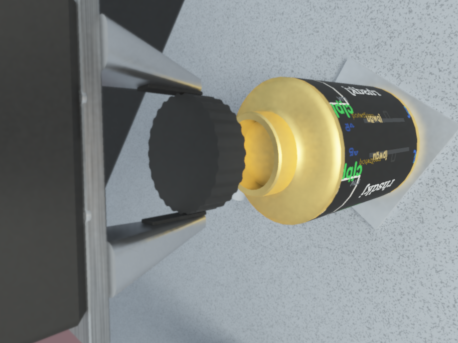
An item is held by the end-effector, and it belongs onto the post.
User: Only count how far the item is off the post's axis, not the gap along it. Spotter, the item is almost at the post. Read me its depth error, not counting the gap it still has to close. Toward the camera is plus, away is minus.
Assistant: +3.4 mm
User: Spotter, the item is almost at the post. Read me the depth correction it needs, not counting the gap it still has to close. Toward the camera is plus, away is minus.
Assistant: -3.4 mm
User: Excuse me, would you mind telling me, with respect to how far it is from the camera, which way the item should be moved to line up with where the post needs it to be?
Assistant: Farther from the camera
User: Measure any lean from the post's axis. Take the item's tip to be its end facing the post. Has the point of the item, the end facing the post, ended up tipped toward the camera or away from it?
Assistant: Away from it
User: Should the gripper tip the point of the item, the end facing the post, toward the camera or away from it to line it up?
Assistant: Toward the camera
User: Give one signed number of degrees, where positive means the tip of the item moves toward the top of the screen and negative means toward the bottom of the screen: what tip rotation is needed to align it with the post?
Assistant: 2.7
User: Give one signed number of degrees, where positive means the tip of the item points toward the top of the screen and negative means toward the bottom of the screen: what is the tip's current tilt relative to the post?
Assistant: -2.7
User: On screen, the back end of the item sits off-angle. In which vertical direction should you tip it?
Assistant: Down
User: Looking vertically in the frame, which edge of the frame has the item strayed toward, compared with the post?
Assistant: The top edge
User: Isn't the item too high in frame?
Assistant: Yes
